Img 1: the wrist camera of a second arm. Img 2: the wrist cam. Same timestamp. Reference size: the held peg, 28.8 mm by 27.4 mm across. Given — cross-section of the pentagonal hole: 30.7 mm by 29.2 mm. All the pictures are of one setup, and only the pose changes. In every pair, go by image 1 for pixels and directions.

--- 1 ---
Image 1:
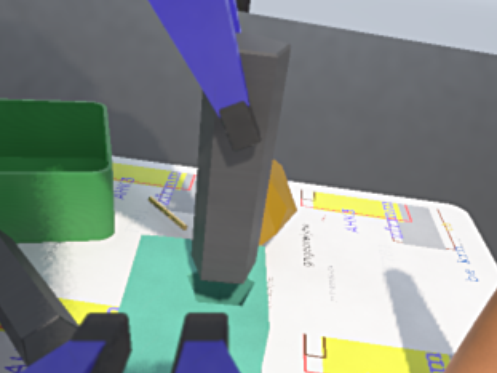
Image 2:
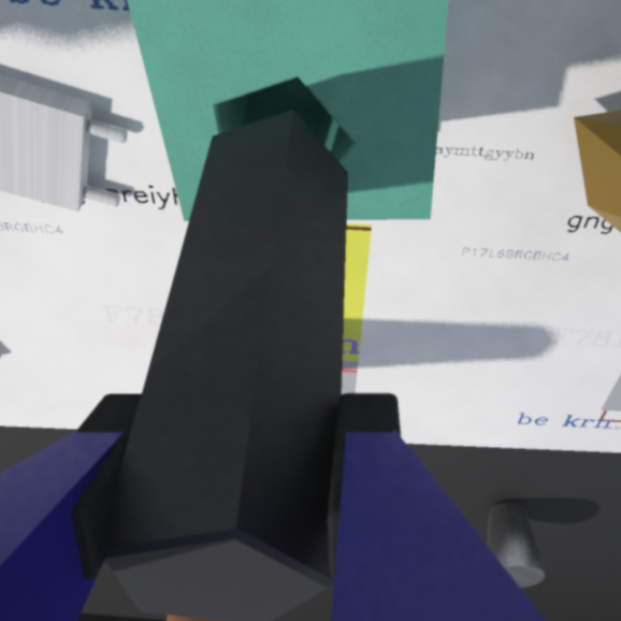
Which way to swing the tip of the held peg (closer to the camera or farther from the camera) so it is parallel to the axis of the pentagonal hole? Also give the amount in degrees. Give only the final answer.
0°
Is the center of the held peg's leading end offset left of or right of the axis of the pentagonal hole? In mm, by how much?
0.0 mm
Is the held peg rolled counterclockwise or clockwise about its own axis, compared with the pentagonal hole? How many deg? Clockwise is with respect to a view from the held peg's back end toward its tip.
0°
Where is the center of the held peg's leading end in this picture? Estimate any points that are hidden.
(223, 266)
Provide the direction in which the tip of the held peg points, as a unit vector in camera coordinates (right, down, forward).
[-0.11, 0.79, 0.60]

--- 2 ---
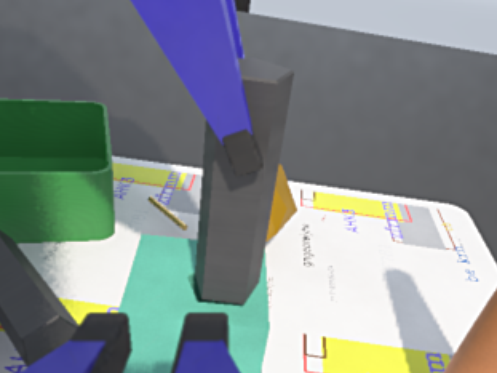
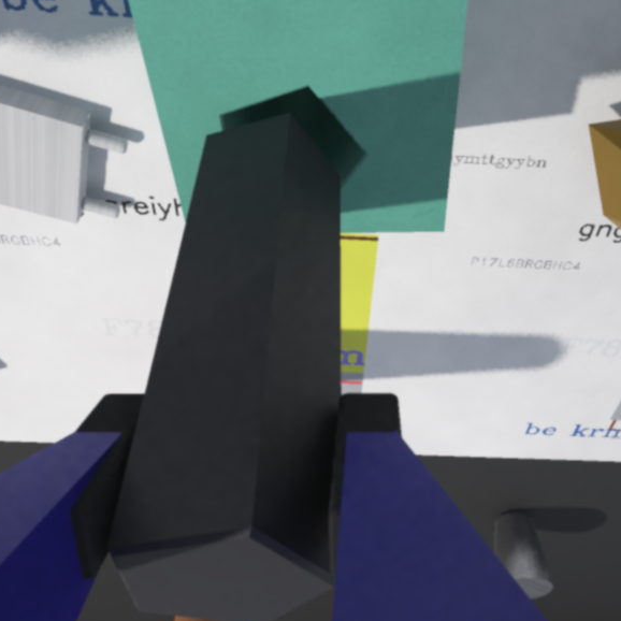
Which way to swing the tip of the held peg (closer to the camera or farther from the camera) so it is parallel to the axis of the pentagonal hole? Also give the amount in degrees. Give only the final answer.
Farther, 1°
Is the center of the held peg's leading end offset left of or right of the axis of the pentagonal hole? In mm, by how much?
Right, 2.2 mm
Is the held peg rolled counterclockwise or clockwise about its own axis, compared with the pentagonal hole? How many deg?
Clockwise, 4°
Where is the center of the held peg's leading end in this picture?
(225, 285)
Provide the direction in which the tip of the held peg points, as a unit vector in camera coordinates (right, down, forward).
[-0.10, 0.80, 0.59]

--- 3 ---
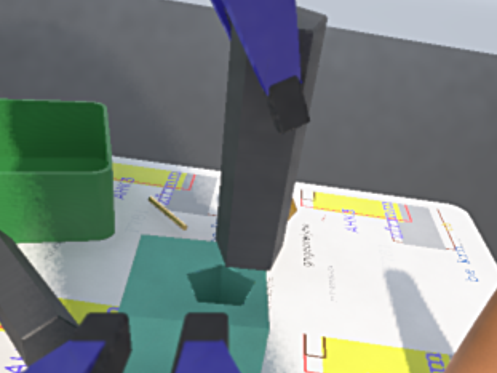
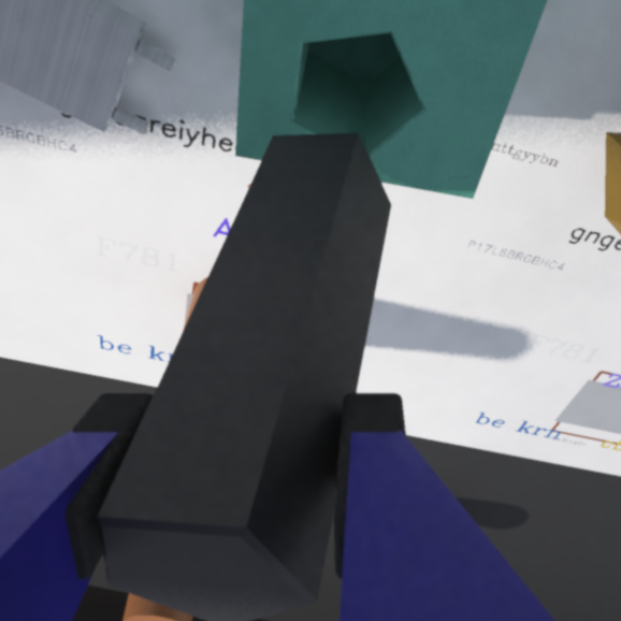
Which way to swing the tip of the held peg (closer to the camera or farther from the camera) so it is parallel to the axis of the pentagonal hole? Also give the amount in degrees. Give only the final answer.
Closer, 6°
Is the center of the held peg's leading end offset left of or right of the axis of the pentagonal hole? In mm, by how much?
Right, 9.9 mm
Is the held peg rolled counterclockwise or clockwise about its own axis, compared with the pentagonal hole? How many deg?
Clockwise, 1°
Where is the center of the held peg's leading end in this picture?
(248, 251)
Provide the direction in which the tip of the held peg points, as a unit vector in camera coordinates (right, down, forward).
[-0.09, 0.72, 0.68]

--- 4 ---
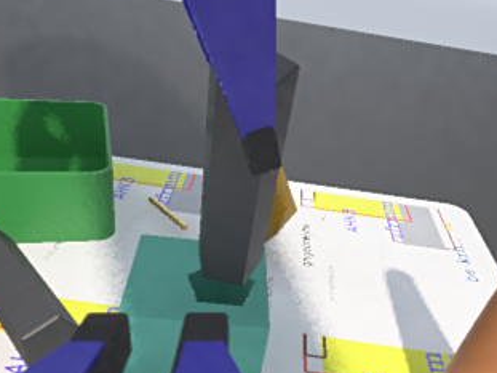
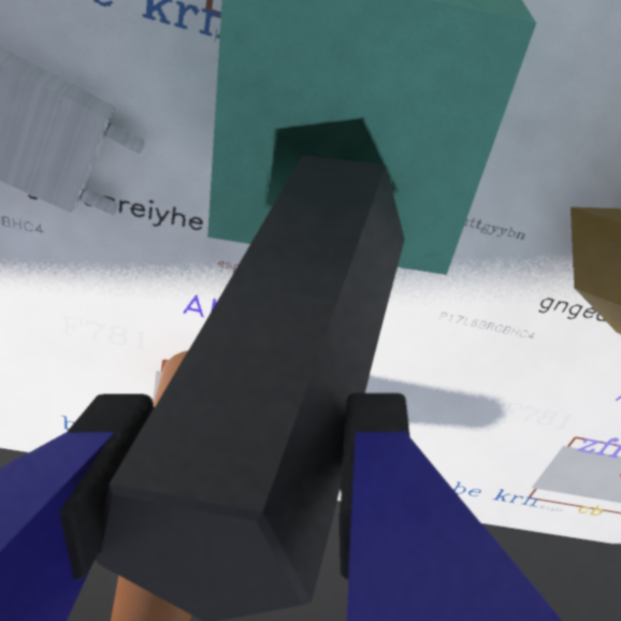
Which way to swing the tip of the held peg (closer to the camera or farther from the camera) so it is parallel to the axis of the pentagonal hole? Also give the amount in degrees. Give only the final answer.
Closer, 12°
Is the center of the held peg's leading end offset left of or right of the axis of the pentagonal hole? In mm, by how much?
Right, 1.7 mm
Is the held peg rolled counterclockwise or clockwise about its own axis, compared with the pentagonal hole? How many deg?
Clockwise, 9°
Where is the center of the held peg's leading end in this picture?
(227, 262)
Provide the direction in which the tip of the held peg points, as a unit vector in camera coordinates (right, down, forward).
[-0.10, 0.65, 0.75]
